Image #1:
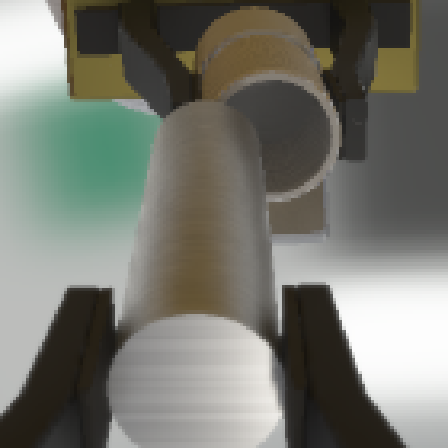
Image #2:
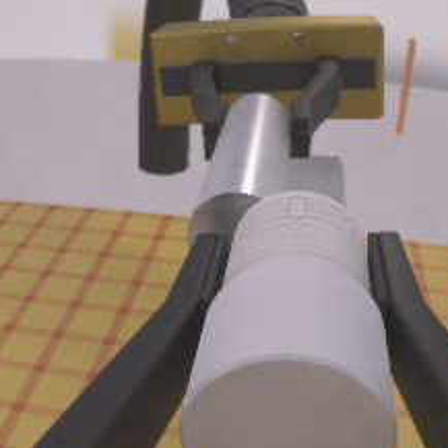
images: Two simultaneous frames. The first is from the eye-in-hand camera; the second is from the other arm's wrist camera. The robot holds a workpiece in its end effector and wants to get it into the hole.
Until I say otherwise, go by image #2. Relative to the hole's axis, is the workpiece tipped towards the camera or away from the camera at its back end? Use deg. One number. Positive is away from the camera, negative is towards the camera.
1.1
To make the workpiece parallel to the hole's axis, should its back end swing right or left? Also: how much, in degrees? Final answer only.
right, 1.4 deg
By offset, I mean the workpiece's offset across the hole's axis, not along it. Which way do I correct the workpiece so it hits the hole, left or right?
right
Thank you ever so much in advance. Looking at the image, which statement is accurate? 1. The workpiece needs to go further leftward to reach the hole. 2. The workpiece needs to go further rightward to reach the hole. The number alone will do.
2
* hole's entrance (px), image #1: (272, 138)
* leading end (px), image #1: (206, 152)
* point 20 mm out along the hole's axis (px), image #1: (279, 169)
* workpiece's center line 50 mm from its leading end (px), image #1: (203, 243)
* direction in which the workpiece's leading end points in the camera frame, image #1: [0.12, -0.49, 0.86]
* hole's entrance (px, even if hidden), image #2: (298, 251)
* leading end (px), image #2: (236, 238)
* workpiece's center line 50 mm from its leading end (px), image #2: (249, 168)
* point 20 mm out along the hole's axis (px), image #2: (300, 215)
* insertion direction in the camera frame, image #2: [-0.10, 0.52, -0.85]
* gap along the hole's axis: 2.3 mm
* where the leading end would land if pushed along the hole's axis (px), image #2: (235, 243)
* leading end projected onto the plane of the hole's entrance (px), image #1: (206, 149)
